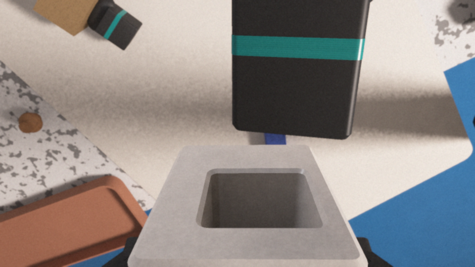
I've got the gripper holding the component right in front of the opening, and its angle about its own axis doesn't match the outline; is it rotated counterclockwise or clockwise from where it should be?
It's rotated 12.0° clockwise from where it should be.
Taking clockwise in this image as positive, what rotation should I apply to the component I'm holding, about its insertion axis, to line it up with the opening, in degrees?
-12.0°
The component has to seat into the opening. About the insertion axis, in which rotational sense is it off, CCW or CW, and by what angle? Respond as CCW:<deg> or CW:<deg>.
CW:12.0
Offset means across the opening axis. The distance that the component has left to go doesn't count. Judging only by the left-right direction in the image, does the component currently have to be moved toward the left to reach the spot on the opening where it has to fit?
Yes
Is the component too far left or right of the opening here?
right
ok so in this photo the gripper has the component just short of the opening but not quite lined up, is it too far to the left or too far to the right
too far to the right
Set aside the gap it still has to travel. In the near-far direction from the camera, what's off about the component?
It's too far from the camera.
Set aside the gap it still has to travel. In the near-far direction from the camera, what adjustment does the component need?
Move it nearer the camera.
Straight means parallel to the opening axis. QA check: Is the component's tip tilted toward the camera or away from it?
The tip is tilted 2.7° away from the camera.
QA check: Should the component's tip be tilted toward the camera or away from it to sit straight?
The tip should be tilted 2.7° toward the camera.
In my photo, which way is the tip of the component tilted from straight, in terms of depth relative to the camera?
Away from the camera
